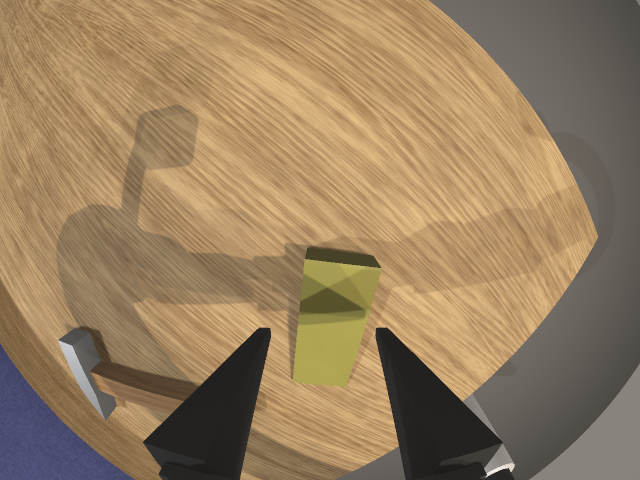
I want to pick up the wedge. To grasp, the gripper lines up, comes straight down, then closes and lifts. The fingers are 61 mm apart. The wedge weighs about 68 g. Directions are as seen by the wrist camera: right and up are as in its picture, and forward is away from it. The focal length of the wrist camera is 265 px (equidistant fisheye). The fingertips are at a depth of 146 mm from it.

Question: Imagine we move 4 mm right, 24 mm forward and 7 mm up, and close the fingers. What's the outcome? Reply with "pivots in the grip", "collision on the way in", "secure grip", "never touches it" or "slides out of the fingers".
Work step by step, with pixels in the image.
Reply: Open fingertips: (283, 309) and (374, 309)
Their height above the table: 12 mm
Way in: clear.
The fingers overlap it by 9 mm from their tips.
Width at the pads: 45 mm
Once gripped, the pads press on it about 5° from head-on.
Weight: about 68 g
Center of mass: (332, 314), 5 mm horizontally from the middle of where it's gripped
The pads can hold that.
Answer: secure grip

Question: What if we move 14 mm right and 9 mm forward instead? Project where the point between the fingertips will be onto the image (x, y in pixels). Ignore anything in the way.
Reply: (345, 327)

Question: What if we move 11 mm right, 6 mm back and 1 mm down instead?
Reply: (342, 338)

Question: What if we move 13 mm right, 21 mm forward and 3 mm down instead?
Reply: (342, 326)

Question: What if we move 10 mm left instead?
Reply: (305, 332)

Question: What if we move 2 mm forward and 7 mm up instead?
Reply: (323, 320)
